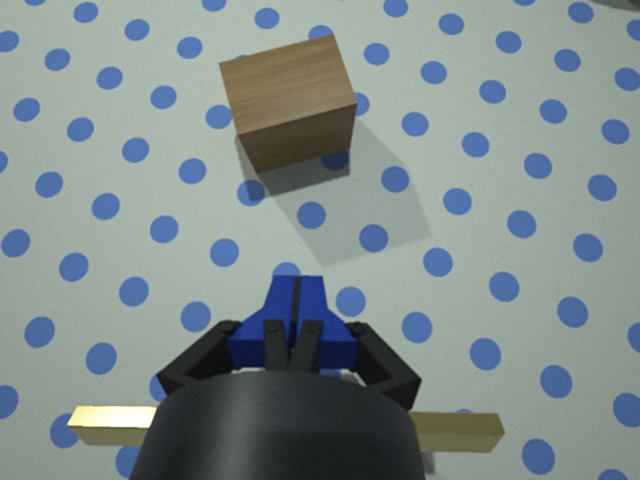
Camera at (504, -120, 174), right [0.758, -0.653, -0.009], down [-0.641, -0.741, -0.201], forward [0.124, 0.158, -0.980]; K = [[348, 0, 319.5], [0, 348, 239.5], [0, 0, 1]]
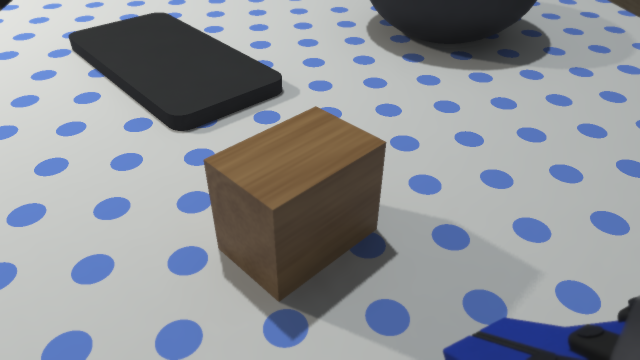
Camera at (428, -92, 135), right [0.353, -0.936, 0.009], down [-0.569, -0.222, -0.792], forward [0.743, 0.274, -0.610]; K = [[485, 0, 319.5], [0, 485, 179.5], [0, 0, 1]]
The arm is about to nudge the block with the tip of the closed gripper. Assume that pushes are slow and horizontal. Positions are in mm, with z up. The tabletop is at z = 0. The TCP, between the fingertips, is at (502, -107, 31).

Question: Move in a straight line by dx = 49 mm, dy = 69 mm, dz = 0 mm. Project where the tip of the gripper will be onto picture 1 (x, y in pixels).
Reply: (282, 103)

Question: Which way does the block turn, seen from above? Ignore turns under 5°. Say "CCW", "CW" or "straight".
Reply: CW
